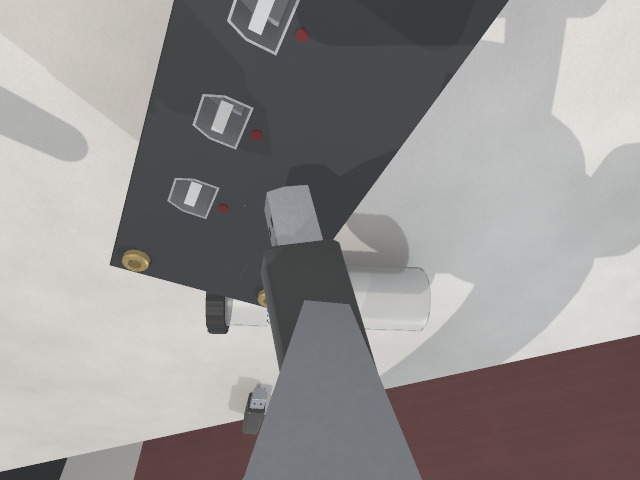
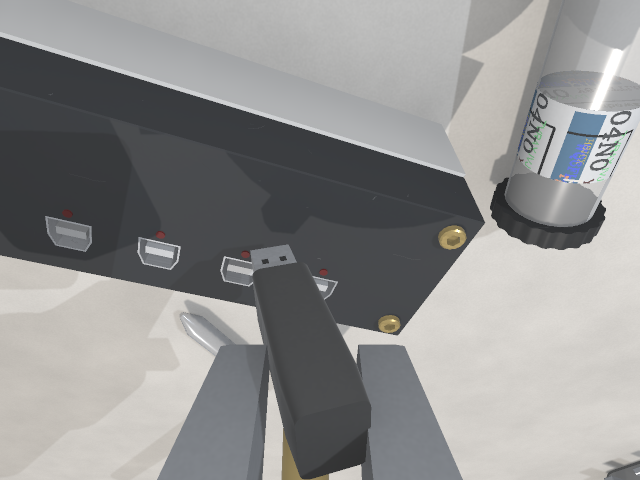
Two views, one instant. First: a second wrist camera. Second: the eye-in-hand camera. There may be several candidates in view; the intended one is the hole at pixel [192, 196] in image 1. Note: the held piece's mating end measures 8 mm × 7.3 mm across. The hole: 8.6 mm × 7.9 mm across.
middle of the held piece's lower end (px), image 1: (284, 198)
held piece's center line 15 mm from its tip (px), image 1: (302, 271)
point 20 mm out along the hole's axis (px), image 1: (170, 268)
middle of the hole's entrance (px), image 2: (315, 288)
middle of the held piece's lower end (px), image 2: (270, 262)
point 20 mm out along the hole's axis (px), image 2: (314, 357)
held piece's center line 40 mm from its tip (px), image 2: (323, 411)
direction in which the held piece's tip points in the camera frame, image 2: [-0.27, -0.44, 0.86]
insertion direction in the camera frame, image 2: [-0.01, -0.67, 0.74]
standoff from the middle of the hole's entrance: 9.0 mm
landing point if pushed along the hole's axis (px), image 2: (274, 234)
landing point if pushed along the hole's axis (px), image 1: (286, 170)
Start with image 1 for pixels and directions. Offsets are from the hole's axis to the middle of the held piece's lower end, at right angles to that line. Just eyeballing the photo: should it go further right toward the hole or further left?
It should go further left.
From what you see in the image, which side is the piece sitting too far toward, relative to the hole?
The right
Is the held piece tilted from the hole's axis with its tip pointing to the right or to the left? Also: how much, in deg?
left, 16 degrees
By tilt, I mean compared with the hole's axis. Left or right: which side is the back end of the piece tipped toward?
Right
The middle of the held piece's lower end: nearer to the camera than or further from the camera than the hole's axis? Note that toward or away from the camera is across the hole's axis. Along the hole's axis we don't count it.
nearer
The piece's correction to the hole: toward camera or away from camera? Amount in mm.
Away from camera, 11.4 mm.
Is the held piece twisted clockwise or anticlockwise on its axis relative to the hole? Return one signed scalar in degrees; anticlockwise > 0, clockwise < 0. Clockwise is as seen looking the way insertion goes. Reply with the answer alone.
19
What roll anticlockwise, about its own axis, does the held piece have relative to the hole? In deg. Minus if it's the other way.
19
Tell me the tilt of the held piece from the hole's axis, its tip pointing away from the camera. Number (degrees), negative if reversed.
-14
